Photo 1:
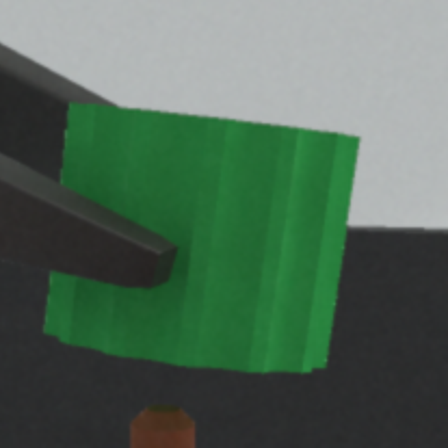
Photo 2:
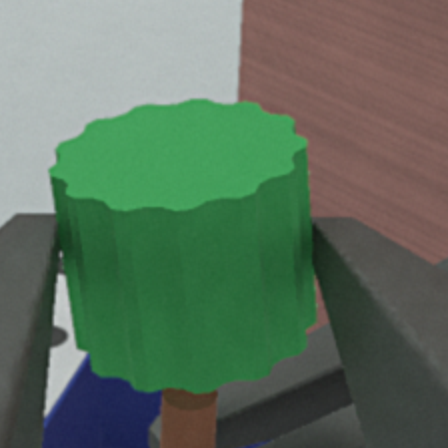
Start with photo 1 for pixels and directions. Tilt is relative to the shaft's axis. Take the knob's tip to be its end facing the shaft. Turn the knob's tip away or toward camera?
away
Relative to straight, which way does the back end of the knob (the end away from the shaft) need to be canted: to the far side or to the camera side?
Camera side
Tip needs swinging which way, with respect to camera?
Away from the camera.
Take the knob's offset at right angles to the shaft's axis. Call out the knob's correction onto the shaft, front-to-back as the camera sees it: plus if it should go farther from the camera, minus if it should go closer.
+1.2 mm
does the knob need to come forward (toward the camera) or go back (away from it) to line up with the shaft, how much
back, 1.2 mm
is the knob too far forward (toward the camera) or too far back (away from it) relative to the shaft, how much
too far forward, 1.2 mm
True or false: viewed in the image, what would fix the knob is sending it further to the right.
False
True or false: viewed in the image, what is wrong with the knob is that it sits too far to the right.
True
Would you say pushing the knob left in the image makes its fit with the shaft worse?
No
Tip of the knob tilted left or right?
Left
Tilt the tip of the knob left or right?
Right
